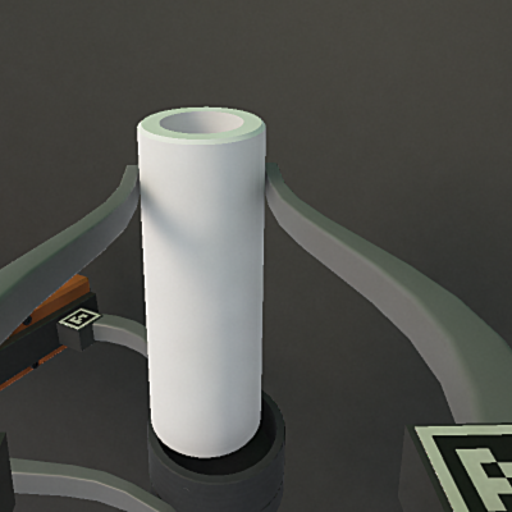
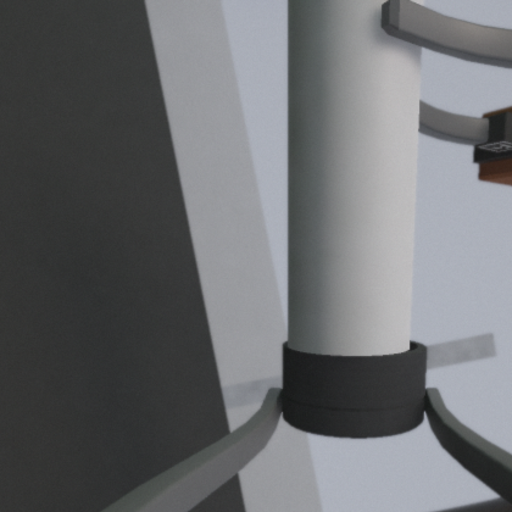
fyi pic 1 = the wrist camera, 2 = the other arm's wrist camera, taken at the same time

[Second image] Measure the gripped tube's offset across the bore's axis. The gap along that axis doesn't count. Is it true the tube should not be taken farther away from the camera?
No
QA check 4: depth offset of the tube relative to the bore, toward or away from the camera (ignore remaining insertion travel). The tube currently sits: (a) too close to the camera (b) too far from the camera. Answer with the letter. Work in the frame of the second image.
a
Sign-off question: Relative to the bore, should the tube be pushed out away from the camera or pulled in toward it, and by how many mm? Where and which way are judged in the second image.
Out away from the camera, 5.7 mm
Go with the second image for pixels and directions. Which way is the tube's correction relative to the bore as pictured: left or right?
Right
